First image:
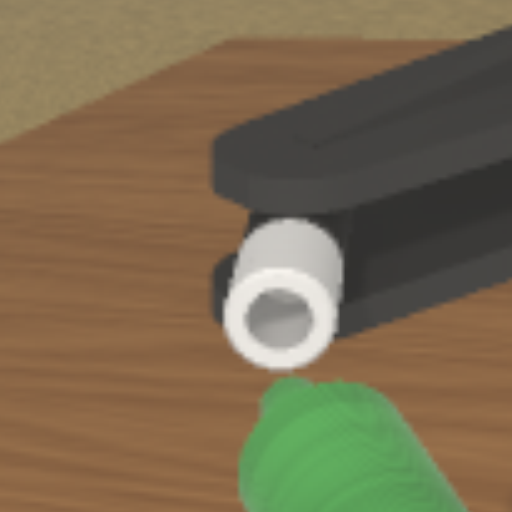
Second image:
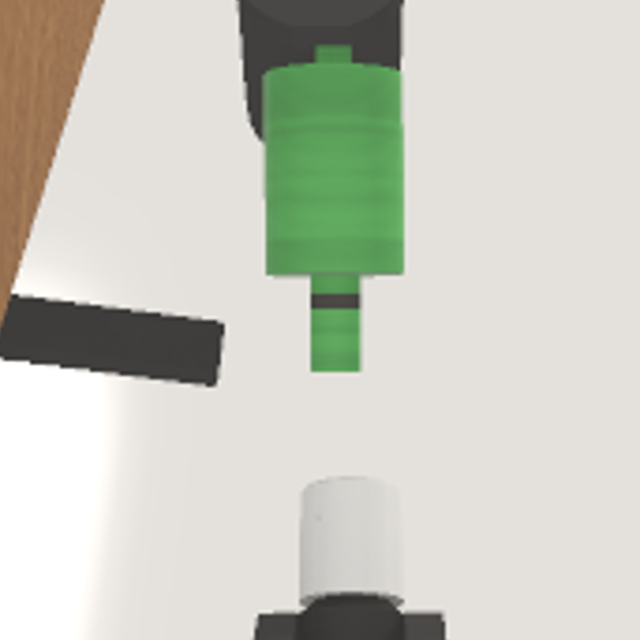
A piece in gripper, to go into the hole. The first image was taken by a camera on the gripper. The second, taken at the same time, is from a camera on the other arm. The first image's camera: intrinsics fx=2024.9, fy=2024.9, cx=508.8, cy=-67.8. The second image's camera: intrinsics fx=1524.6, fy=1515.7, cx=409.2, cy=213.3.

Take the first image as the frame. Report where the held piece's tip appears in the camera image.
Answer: (288, 403)

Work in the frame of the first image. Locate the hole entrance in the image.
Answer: (279, 321)

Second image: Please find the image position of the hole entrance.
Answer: (352, 489)

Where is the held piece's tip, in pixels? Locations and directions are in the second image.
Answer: (336, 372)

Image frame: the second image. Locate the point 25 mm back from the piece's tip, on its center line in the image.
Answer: (333, 101)

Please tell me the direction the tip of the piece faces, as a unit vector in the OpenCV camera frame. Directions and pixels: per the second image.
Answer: [0.01, 1.00, -0.08]

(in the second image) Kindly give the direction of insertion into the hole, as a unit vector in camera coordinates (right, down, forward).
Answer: [0.01, 0.90, -0.44]

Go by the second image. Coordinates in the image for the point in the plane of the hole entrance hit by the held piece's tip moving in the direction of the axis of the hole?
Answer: (334, 484)

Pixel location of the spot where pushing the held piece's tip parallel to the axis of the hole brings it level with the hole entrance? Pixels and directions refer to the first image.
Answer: (300, 339)

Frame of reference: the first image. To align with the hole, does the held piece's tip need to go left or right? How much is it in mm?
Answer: left, 1.9 mm

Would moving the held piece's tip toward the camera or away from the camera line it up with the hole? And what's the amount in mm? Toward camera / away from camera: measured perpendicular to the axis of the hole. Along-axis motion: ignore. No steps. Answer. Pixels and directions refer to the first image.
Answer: toward, 1.2 mm

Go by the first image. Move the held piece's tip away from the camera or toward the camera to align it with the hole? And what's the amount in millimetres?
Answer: toward, 1.2 mm

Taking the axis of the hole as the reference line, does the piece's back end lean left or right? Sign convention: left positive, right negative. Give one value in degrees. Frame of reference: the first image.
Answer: -21

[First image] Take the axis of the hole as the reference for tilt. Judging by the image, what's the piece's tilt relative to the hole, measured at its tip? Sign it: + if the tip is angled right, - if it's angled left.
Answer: -21°
